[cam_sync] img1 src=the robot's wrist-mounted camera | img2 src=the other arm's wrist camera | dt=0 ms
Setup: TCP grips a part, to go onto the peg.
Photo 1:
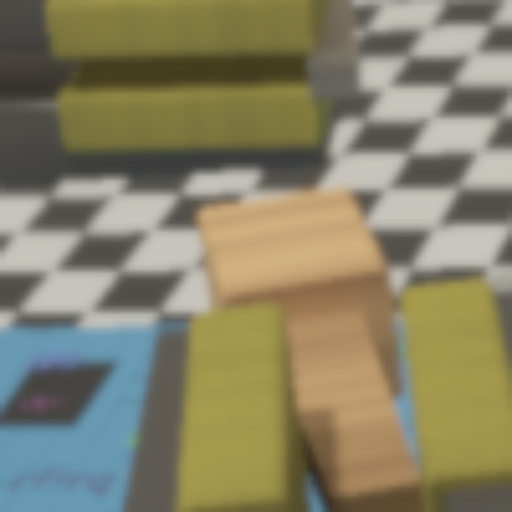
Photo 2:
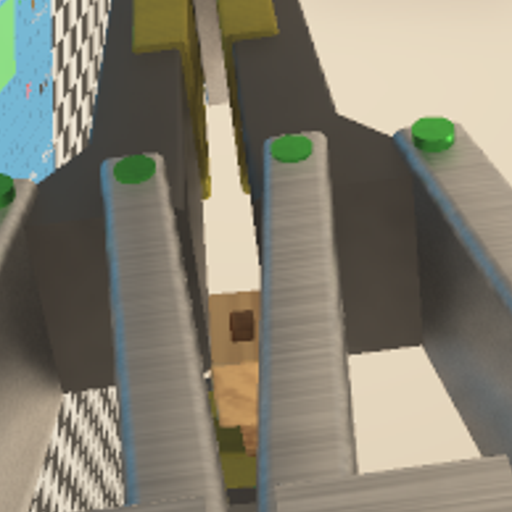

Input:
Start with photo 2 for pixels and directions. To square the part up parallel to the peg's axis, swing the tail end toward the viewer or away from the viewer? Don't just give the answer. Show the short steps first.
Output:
Leading end at [242, 325]
30 mm back along its center line: [254, 412]
If it were straight, that would be at [258, 431]
The difference has a component of 18.5 px away from the viewer
At about 4.38 px/mm, that's 18.5 / 4.38 = 4.2 mm
Its tail end leans asin(4.2 / 30) = 8° that way, so its leading end points toward the viewer
=> Toward
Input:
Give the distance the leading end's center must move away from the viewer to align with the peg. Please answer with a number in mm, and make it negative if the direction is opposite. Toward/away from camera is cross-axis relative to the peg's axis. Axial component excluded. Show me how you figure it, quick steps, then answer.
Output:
Photo 2: leading end at [242, 325], peg at [218, 93]
Photo 1: leading end at [281, 258], peg at [335, 80]
Let g be the gap along the axis, d the offset away from photo 2's camera, and s the offset to the right in photo 2
s ≈ -1.7 mm
In photo 2 it looks 42.2 mm out along the axis: 0.79 g - 0.62 d = 42.2
In photo 1 it looks -6.6 mm across the axis (right is positive): 1.0 d + 0.04 s = -6.6
Solving: g = 48.3 mm, d = -6.5 mm
=> 6.5
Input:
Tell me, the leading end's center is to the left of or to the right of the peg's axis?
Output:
Left
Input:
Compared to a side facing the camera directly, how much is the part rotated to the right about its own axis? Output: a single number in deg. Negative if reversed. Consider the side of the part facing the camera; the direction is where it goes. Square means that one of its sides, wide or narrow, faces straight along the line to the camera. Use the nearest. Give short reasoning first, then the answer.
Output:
Across its leading end, its midline runs from [206, 329] to [277, 322]
Square to the camera, that would run from [206, 331] to [277, 320]
So it's rolled about 5° to the left
=> -5
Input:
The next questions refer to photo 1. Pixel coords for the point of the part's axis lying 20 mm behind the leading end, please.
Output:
[313, 343]
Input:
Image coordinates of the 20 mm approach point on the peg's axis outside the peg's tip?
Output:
[340, 139]
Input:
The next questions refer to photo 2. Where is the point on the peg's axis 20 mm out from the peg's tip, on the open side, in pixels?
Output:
[231, 183]
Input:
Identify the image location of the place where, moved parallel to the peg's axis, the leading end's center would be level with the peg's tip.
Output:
[211, 119]
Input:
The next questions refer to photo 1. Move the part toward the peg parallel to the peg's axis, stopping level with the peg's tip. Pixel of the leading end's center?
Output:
[279, 97]
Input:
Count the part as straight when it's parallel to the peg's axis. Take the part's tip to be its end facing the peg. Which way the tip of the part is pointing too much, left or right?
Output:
It points too much to the left.
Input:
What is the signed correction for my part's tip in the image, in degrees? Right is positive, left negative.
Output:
8°
